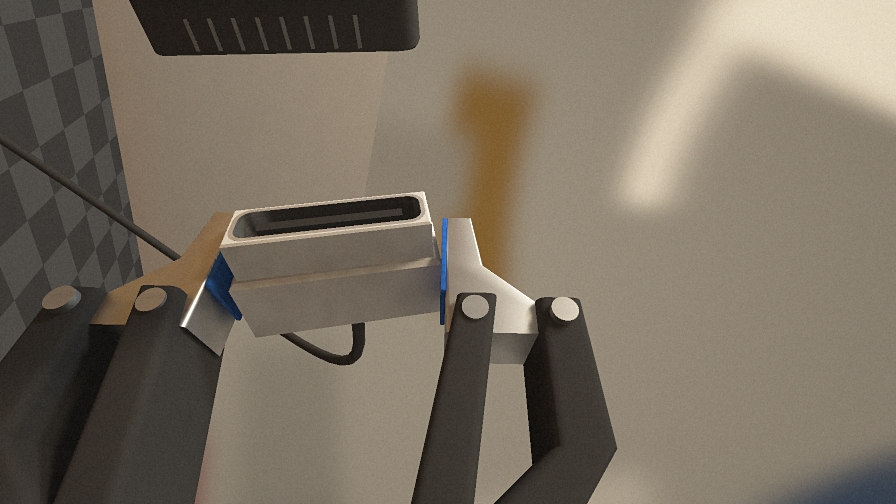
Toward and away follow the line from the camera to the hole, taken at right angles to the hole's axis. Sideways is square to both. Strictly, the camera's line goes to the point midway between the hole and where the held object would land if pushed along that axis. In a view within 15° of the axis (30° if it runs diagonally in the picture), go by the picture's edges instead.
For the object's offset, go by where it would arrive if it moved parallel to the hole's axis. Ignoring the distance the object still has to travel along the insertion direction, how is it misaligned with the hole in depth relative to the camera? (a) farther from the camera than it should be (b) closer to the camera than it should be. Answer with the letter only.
b
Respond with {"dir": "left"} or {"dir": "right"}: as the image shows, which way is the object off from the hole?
{"dir": "right"}
